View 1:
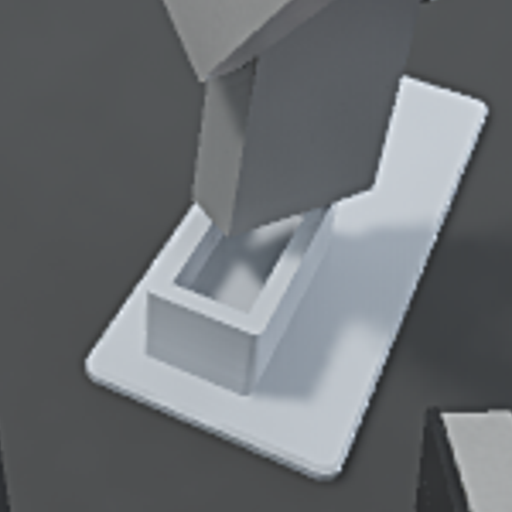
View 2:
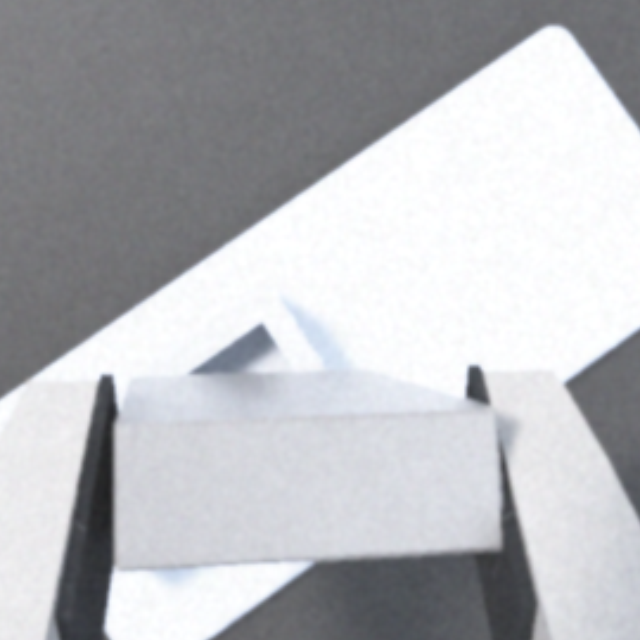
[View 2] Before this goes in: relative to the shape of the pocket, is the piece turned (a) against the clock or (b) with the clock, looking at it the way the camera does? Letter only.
b
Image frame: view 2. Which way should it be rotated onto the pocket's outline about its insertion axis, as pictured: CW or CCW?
CCW
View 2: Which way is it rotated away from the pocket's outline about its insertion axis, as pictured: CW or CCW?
CW
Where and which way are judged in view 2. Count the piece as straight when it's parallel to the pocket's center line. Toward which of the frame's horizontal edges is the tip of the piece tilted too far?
Toward the bottom edge
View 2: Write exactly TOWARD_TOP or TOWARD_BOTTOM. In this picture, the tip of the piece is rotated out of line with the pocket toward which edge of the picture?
TOWARD_BOTTOM
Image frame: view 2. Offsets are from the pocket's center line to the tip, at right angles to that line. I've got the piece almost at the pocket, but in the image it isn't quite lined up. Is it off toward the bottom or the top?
top
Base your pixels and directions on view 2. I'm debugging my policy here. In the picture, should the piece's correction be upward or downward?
Downward
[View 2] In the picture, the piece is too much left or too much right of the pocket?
Too much right
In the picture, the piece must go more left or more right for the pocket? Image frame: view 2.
More left
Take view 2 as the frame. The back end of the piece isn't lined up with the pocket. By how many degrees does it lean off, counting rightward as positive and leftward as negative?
+5°
